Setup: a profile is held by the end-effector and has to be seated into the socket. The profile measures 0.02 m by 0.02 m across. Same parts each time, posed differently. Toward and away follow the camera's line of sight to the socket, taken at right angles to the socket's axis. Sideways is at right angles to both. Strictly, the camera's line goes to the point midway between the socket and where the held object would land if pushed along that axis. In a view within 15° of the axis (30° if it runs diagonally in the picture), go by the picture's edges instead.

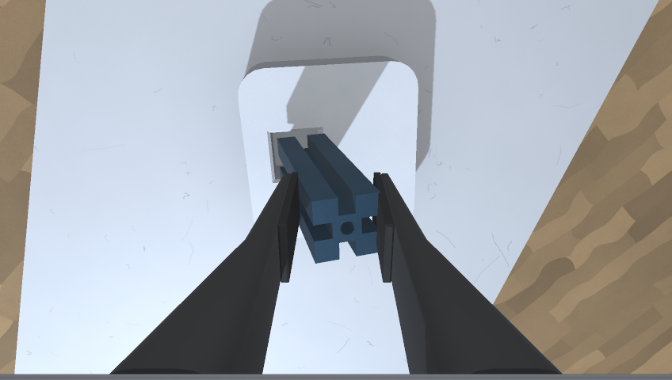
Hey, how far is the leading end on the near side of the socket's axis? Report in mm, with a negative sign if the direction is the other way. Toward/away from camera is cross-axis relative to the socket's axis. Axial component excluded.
1.2
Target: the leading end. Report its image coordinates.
x=302, y=158
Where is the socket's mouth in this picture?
x=297, y=155
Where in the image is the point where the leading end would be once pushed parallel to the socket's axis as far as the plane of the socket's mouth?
x=301, y=152
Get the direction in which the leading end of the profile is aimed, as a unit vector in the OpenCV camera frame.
[-0.27, -0.37, 0.89]
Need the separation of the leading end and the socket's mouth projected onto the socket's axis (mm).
8.4

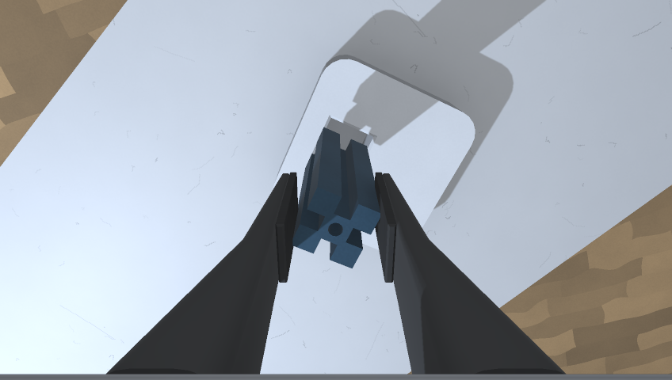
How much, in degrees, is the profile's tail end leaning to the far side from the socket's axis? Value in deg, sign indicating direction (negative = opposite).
0.7
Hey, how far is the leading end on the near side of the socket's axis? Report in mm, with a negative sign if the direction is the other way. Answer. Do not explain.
1.6
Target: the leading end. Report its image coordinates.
x=335, y=157
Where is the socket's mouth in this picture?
x=342, y=148
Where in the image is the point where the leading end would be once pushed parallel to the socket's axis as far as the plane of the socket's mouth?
x=335, y=145
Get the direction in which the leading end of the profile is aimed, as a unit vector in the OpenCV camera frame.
[0.00, -0.39, 0.92]
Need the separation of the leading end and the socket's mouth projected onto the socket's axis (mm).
17.5

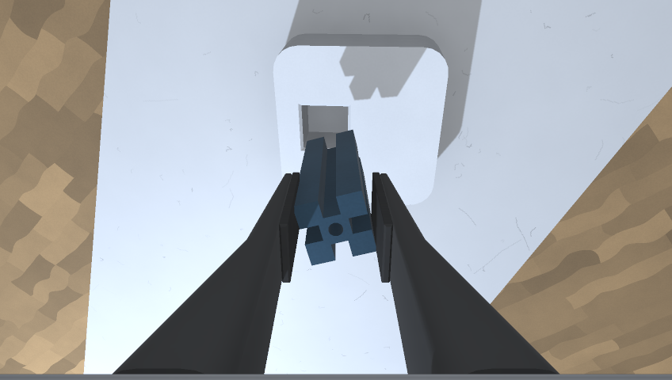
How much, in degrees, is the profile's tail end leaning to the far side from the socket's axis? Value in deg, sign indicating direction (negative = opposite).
-10.0
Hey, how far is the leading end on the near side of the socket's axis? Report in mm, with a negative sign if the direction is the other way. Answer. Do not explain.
-1.0
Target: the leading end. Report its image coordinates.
x=335, y=157
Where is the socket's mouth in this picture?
x=324, y=128
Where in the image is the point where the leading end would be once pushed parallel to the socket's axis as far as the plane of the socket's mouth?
x=340, y=133
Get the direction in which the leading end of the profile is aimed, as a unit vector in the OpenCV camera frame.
[0.00, -0.39, 0.92]
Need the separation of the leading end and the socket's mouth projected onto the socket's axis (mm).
23.9

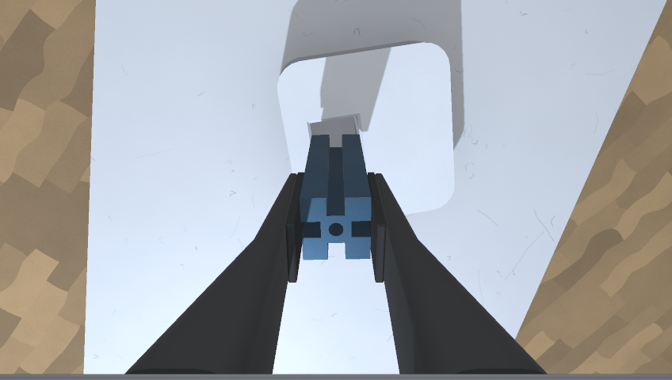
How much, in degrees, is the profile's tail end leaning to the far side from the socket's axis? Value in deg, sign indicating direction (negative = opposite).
0.2
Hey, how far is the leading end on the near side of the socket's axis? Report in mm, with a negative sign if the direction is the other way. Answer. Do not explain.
-1.5
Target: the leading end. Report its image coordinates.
x=336, y=157
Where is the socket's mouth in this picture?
x=337, y=143
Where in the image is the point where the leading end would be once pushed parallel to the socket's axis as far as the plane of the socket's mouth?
x=333, y=147
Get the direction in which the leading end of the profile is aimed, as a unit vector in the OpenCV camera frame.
[0.00, -0.39, 0.92]
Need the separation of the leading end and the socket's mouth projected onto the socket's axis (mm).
14.8

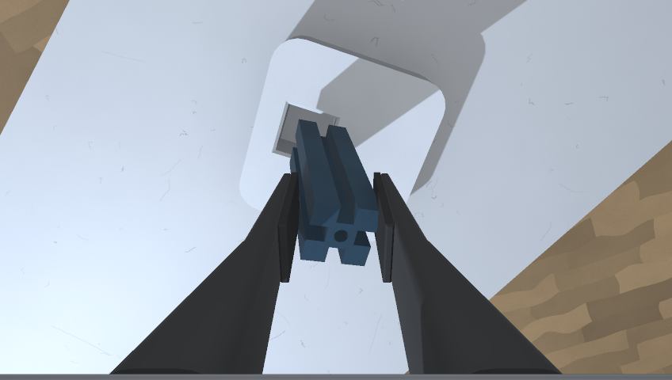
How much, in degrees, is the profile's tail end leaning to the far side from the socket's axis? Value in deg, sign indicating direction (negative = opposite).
5.1
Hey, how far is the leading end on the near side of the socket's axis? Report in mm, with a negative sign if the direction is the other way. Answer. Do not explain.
-0.8
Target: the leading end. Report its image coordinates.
x=317, y=145
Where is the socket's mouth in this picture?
x=305, y=135
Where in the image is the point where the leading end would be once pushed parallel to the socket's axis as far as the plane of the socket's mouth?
x=318, y=139
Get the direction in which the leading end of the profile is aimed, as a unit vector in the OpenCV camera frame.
[-0.14, -0.49, 0.86]
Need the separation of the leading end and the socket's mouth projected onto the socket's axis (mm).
8.5

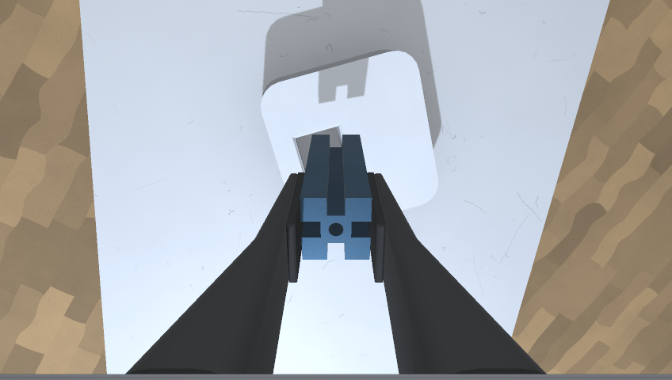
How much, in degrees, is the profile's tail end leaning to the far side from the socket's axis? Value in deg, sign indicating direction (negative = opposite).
0.0
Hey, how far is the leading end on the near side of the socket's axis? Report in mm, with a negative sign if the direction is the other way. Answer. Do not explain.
3.6
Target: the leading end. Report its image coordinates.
x=336, y=157
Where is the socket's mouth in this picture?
x=323, y=153
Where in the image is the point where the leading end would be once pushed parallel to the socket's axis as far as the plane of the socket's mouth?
x=328, y=143
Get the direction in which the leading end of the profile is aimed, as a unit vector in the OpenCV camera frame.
[0.00, -0.39, 0.92]
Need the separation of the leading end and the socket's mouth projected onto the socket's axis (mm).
26.1

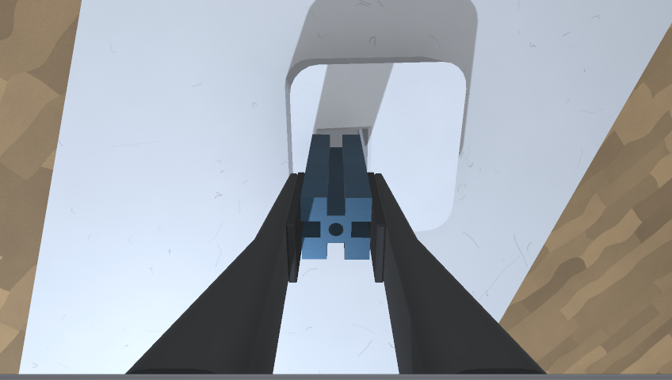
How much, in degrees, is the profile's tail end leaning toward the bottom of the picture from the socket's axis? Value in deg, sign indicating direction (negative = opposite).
0.2
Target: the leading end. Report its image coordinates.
x=335, y=157
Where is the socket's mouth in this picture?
x=344, y=154
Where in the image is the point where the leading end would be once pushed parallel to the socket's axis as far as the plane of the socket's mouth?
x=334, y=155
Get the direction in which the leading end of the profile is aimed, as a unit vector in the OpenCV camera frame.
[0.00, -0.39, 0.92]
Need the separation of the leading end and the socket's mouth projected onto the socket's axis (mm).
2.8

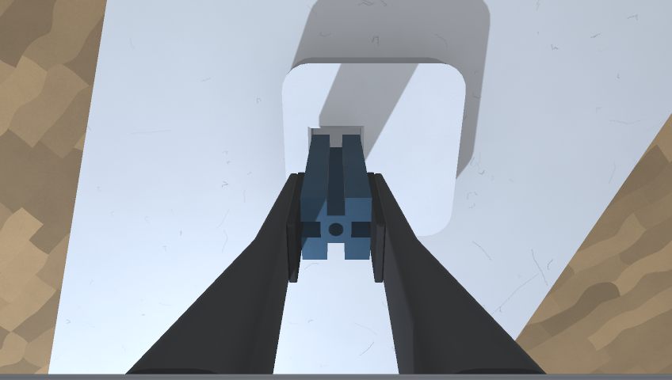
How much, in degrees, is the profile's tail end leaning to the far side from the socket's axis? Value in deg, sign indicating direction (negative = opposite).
0.0
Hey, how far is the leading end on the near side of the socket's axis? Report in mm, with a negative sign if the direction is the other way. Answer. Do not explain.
0.0
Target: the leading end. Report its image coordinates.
x=336, y=157
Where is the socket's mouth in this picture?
x=336, y=152
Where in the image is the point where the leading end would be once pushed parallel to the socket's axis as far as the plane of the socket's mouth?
x=336, y=152
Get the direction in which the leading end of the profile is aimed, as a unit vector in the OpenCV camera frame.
[0.00, -0.39, 0.92]
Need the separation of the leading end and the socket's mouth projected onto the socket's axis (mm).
5.8
